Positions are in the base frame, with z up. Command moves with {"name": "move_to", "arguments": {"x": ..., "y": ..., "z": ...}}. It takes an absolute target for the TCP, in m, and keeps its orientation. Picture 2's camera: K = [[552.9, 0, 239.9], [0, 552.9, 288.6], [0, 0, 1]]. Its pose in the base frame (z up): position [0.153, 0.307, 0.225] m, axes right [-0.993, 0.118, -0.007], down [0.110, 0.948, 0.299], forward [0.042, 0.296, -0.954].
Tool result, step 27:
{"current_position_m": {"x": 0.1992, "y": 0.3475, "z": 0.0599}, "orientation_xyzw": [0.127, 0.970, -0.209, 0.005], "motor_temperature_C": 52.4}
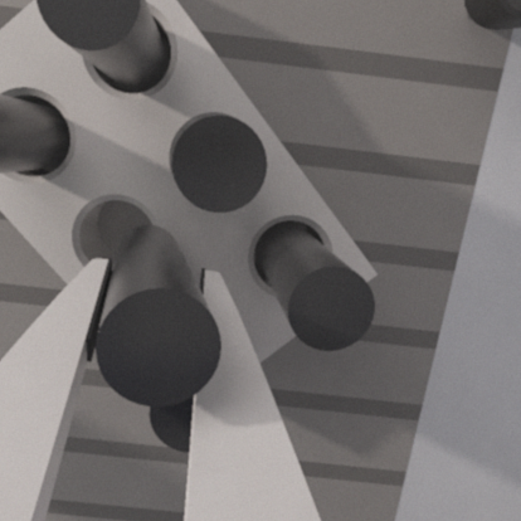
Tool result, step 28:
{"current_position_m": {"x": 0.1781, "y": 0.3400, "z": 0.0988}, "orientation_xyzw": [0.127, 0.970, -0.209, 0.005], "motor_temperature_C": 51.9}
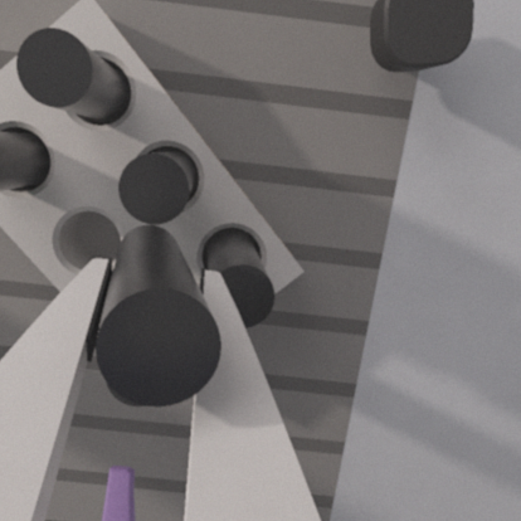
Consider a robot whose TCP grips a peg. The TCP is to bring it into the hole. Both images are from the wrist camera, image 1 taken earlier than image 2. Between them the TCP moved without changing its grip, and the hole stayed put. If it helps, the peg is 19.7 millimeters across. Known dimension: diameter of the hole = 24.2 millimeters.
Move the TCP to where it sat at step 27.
{"name": "move_to", "arguments": {"x": 0.1992, "y": 0.3475, "z": 0.0599}}
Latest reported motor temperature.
51.9 C
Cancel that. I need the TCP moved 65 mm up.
{"name": "move_to", "arguments": {"x": 0.1781, "y": 0.3400, "z": 0.1638}}
